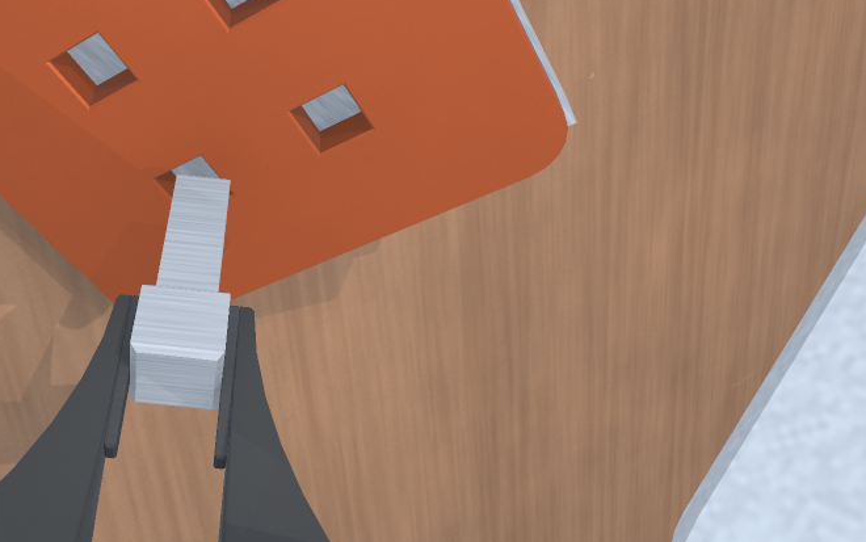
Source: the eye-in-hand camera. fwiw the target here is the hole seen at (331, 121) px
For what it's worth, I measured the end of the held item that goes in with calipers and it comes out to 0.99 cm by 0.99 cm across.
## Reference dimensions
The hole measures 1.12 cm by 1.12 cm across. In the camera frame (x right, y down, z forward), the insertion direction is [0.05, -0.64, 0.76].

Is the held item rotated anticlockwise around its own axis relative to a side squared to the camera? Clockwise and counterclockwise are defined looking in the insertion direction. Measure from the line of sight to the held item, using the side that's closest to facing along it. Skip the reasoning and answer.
yes

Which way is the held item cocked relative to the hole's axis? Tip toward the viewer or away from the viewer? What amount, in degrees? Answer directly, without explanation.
0 deg

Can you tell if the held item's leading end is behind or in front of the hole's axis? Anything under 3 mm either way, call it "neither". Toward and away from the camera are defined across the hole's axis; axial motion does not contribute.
behind
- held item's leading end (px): (202, 197)
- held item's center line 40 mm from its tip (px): (177, 367)
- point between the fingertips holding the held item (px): (185, 306)

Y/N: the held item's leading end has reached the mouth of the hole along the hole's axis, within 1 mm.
no
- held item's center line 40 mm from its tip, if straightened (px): (177, 367)
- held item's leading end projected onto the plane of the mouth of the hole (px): (206, 168)
